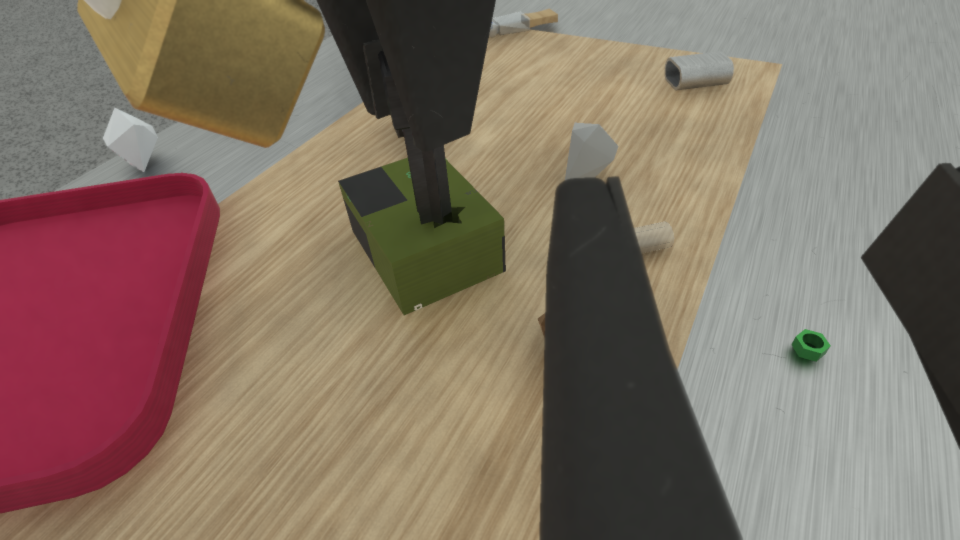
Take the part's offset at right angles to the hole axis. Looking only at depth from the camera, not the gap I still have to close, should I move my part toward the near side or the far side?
Toward the far side.
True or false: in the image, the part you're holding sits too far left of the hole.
True
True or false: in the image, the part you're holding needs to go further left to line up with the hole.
False
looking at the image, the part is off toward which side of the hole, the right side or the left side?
the left side
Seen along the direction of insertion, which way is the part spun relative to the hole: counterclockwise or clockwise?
It's spun clockwise.
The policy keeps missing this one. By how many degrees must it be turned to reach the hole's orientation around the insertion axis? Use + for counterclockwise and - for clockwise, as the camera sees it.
14°
